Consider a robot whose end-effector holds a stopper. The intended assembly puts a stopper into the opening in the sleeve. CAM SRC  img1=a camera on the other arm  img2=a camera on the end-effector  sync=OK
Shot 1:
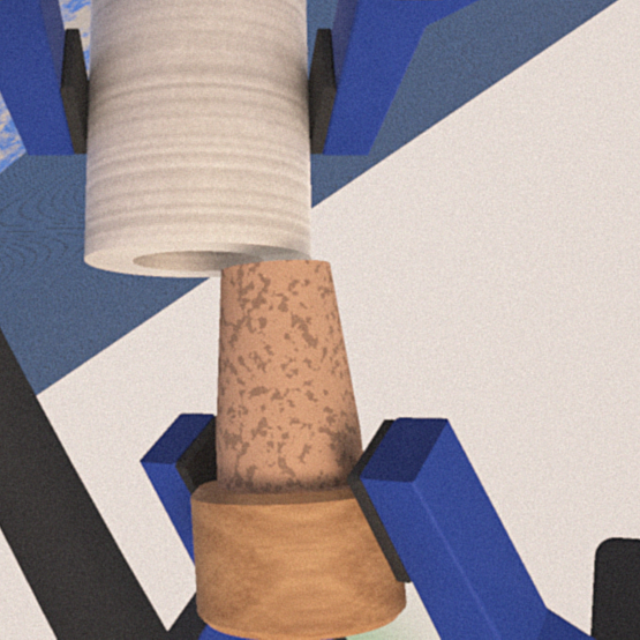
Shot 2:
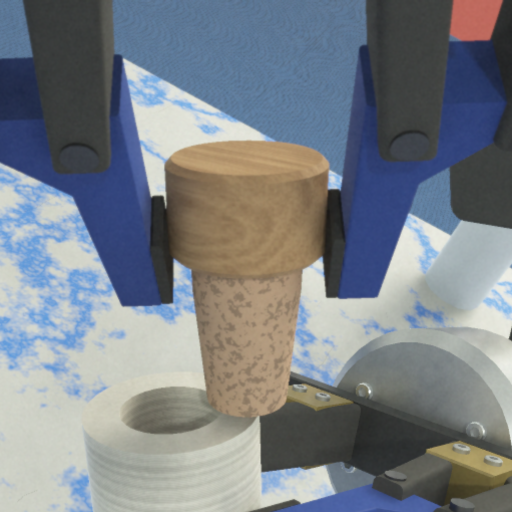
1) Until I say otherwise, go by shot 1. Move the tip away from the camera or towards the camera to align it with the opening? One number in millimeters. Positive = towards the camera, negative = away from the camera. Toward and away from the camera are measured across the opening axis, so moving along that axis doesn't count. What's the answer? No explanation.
-8.8

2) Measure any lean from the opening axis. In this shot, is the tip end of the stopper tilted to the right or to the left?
It's tilted to the left.

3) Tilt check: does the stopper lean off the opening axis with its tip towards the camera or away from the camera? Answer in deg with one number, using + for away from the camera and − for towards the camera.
-1.5
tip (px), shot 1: [275, 267]
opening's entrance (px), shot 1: [198, 261]
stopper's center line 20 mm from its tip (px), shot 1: [287, 428]
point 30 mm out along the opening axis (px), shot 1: [198, 488]
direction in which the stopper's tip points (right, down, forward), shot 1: [-0.06, -0.98, 0.17]
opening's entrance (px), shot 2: [171, 408]
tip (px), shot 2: [246, 396]
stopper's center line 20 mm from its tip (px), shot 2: [246, 289]
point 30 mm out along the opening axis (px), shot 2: [158, 242]
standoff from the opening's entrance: 2.2 mm
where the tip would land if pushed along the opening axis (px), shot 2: [247, 407]
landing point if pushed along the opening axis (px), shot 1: [274, 250]

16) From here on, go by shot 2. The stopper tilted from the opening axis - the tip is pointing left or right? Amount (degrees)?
left, 1.3°
